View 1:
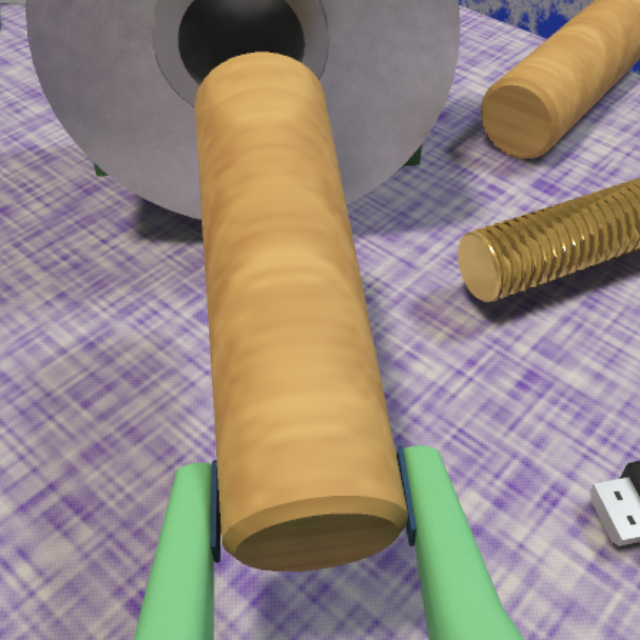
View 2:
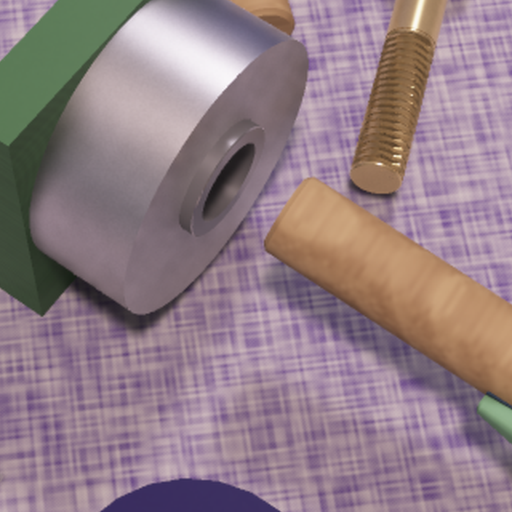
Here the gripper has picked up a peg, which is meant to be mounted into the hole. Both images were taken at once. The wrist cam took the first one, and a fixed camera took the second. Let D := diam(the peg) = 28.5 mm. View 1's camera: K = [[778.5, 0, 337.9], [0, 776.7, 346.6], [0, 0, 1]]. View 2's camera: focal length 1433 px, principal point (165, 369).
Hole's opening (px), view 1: (241, 45)
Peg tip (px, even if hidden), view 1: (260, 102)
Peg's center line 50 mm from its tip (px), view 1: (283, 281)
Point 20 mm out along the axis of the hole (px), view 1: (242, 90)
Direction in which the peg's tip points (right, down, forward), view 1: [-0.14, -0.83, 0.54]
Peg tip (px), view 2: (284, 211)
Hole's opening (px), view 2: (229, 182)
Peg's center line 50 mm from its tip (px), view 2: (415, 296)
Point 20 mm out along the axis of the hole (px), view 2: (280, 214)
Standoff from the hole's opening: 19.6 mm
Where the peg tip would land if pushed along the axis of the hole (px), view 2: (235, 180)
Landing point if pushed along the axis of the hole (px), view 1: (258, 58)
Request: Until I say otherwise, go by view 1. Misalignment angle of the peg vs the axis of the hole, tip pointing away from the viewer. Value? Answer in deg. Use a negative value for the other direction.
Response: -9
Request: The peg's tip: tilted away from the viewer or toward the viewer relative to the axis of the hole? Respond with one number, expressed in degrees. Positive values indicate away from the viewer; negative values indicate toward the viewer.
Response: -9
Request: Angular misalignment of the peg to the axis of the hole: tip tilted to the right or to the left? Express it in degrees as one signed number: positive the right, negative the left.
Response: -4
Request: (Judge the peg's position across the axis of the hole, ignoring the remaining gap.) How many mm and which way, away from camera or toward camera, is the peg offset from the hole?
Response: 3.1 mm away from the camera.
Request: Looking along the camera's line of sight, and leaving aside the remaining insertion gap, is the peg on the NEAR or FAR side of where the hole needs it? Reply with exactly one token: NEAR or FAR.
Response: FAR
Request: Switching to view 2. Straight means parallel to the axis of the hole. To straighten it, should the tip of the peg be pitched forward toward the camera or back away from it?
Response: The tip should be pitched back away from the camera.
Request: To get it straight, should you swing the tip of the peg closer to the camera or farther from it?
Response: farther
